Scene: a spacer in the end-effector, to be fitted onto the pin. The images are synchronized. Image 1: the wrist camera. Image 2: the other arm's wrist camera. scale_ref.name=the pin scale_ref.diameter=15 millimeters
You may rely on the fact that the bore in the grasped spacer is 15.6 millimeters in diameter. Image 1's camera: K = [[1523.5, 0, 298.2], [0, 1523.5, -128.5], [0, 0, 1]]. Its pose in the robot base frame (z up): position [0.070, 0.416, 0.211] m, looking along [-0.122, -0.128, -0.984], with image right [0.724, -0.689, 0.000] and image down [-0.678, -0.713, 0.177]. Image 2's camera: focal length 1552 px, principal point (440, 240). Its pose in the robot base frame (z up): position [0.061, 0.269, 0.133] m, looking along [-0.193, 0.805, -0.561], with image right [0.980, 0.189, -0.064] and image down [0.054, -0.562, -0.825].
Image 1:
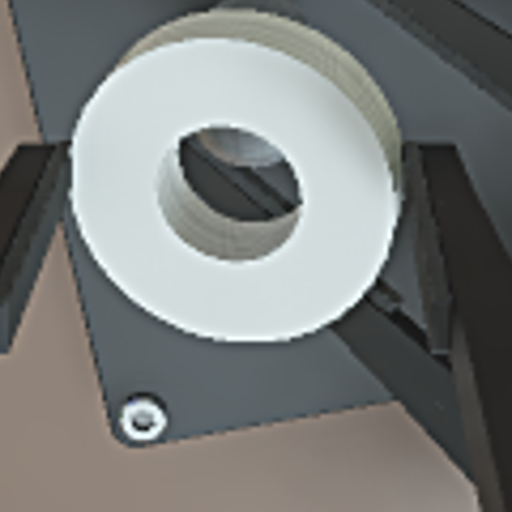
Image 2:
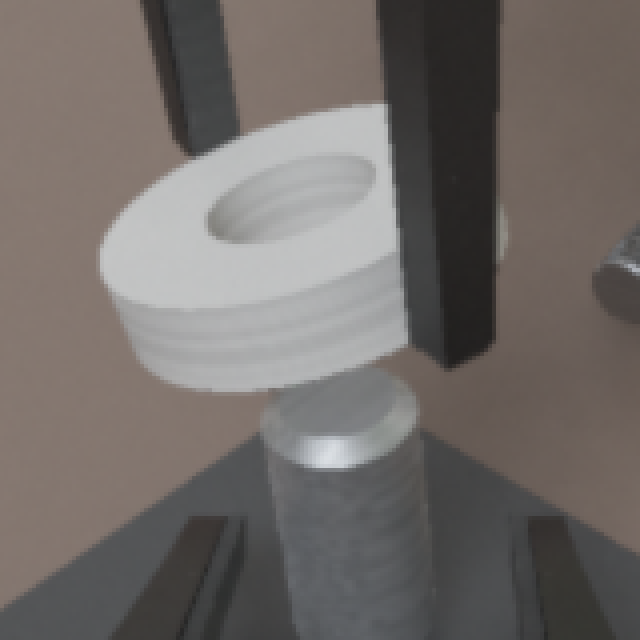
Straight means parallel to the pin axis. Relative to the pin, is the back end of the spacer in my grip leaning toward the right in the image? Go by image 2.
No

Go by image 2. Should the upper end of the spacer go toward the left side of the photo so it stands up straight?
No

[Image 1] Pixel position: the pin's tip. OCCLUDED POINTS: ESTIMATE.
(250, 113)

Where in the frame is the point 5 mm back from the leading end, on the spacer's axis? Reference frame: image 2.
(302, 229)

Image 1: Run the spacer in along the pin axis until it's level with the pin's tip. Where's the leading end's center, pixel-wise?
(250, 114)

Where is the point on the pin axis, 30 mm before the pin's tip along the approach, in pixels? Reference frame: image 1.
(241, 214)

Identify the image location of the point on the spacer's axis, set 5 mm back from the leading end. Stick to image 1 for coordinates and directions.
(236, 179)

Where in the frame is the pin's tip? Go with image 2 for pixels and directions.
(337, 398)

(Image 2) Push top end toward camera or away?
toward

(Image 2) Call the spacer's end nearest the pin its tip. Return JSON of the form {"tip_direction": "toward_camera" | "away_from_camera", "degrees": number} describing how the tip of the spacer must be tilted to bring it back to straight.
{"tip_direction": "away_from_camera", "degrees": 7}

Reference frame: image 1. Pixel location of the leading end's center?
(246, 158)

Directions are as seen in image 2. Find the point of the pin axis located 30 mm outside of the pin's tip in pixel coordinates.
(300, 123)

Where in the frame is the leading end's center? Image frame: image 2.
(319, 277)

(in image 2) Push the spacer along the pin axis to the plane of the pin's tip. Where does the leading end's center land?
(335, 399)

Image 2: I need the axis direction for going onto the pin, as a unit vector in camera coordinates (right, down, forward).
[0.06, 0.83, 0.56]

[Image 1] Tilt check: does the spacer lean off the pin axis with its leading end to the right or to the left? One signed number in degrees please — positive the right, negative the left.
11
